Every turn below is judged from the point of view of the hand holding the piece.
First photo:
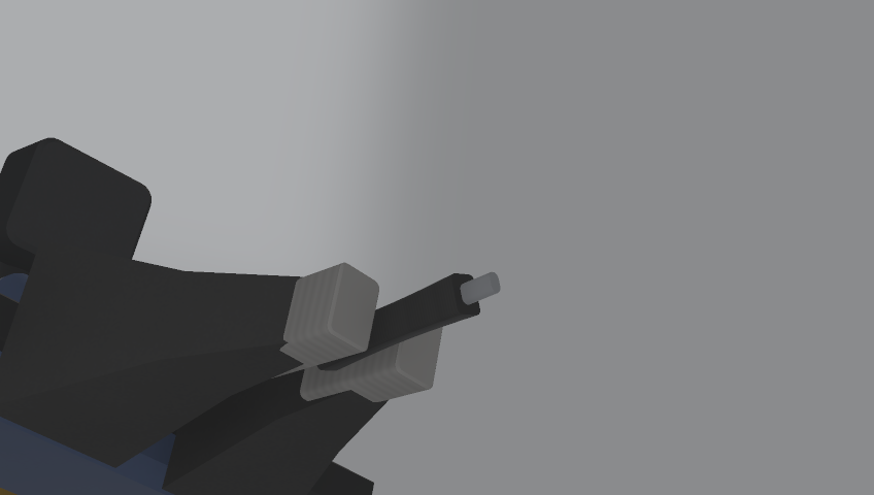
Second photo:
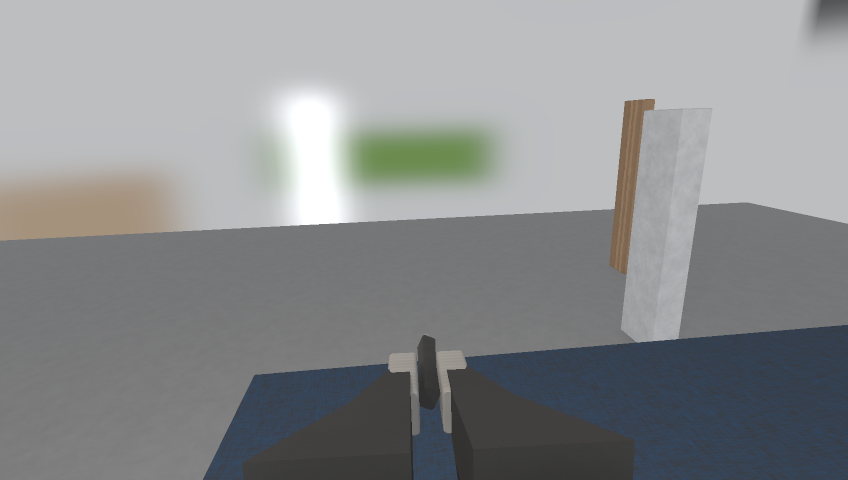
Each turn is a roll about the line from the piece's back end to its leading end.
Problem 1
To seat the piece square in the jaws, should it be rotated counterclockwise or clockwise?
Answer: Counterclockwise
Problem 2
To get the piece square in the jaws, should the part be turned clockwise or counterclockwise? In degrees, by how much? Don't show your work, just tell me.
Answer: 24° counterclockwise
